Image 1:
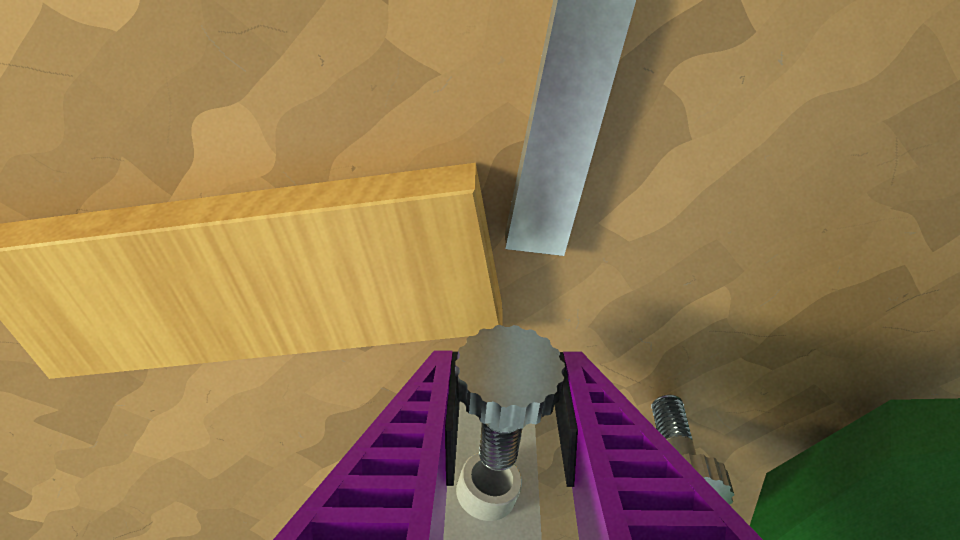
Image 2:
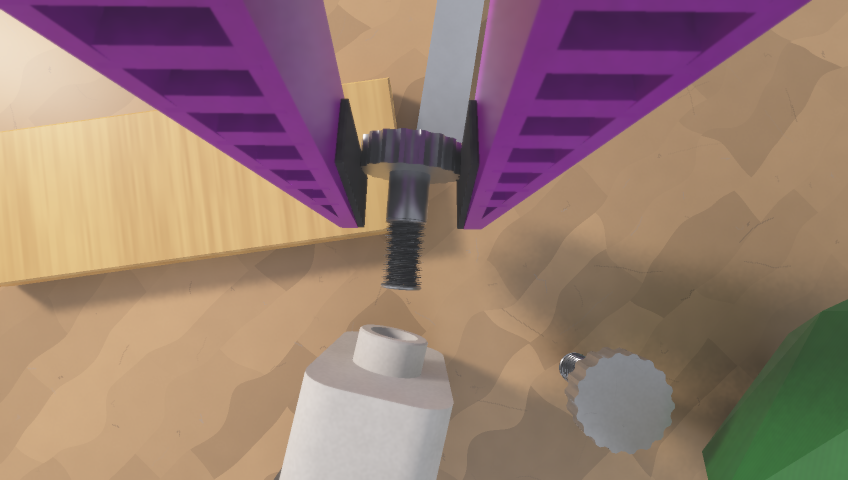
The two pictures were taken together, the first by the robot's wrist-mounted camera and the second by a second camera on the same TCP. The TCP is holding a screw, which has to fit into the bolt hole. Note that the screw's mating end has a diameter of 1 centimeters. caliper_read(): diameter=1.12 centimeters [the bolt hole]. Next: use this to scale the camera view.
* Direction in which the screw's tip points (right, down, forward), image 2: [-0.08, 1.00, -0.04]
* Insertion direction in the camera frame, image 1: [-0.21, 0.74, 0.64]
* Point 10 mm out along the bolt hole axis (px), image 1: (500, 454)
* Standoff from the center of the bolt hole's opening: 10.6 mm
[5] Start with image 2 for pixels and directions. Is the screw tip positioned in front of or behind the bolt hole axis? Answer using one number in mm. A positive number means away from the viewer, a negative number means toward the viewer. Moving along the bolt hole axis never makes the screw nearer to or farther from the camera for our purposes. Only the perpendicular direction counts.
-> -0.5
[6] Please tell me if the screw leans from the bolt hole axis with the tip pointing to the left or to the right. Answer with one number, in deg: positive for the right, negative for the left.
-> 8
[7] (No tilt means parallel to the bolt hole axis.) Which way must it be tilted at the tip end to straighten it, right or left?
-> left
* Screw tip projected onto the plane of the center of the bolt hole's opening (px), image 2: (390, 333)
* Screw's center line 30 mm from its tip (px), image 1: (508, 376)
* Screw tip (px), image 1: (498, 454)
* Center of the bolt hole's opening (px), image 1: (492, 476)
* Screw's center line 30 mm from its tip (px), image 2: (411, 161)
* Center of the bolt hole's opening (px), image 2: (394, 333)
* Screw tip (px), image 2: (400, 288)
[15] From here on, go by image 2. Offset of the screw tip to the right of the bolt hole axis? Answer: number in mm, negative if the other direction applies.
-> -0.9
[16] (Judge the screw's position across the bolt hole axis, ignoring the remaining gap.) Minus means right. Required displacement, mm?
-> -0.9 mm
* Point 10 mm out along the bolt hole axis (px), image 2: (404, 291)
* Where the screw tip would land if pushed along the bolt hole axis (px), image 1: (488, 478)
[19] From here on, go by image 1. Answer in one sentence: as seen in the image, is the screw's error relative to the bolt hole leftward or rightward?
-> Its error is leftward.
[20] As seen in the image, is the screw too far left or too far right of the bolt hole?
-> Too far left
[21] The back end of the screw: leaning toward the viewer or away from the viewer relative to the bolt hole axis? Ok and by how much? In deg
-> Toward, 3°
